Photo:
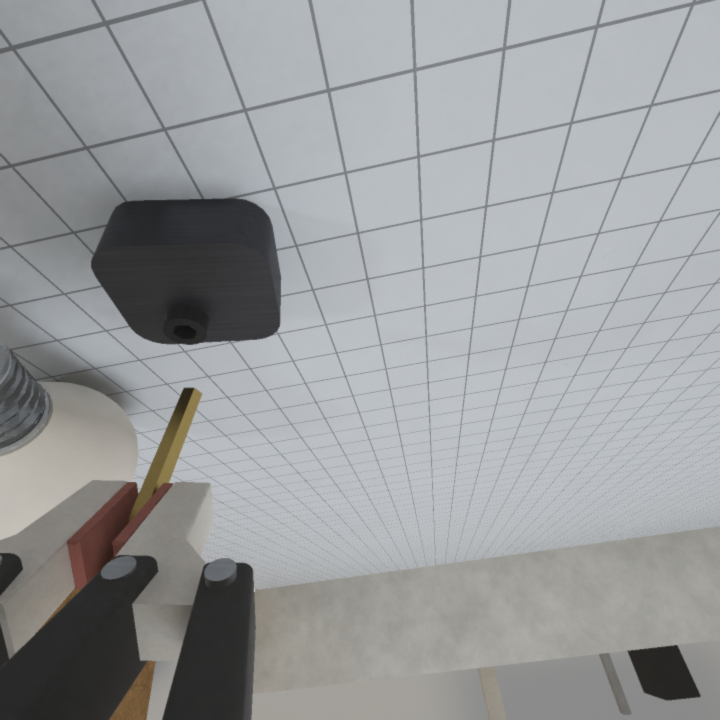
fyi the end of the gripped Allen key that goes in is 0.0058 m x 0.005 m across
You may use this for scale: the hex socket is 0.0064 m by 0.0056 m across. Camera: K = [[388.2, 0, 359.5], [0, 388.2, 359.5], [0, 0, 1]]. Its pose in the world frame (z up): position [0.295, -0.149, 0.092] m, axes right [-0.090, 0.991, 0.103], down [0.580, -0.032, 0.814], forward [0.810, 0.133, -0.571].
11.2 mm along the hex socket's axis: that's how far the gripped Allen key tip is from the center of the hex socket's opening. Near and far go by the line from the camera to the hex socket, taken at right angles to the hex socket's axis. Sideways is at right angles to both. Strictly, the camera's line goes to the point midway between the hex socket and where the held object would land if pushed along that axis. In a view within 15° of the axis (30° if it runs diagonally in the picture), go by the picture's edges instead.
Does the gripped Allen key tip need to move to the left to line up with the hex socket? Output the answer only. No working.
Yes

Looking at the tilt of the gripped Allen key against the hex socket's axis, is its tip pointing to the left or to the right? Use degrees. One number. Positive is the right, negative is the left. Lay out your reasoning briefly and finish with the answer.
Tip at [192, 392]
30 mm back along its center line: [150, 497]
If it were straight, that would be at [173, 504]
The difference has a component of 24.3 px to the left
At about 4.89 px/mm, that's 24.3 / 4.89 = 5.0 mm
Its back end leans asin(5.0 / 30) = 10° that way, so its tip points to the right
Answer: 10

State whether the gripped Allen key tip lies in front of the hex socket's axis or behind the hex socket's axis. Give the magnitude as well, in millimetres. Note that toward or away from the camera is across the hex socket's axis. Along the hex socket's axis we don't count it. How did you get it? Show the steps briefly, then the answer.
Tip at [192, 392], hex socket at [185, 332]
Gap along the axis ≈ 11.2 mm
Pushed straight in, it lands at [197, 359]
Its miss has a component of 24.7 px away from the viewer
Scale that way ≈ 2.12 px/mm
Offset = 24.7 / 2.12 = 11.7 mm
Answer: 11.7 mm behind

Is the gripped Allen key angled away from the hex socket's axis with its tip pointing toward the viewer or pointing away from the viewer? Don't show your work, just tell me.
Away

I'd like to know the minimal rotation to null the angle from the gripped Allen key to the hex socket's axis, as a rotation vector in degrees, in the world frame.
[-7, 9, 0]

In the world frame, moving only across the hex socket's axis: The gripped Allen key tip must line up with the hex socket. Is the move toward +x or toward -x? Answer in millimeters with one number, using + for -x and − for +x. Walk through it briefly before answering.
Move to the right ≈ -4.4 mm, along [0.34, 0.94, 0.00]
Move away from the viewer ≈ -11.6 mm, along [0.94, -0.34, 0.00]
x: -4.4 × 0.34 + -11.6 × 0.94 = -12.4 mm
Answer: 12.4

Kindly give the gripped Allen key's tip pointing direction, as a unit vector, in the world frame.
[0.15, 0.12, -0.98]

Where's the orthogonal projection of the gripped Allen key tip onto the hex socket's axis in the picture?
[178, 367]

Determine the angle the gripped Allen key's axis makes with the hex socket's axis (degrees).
11
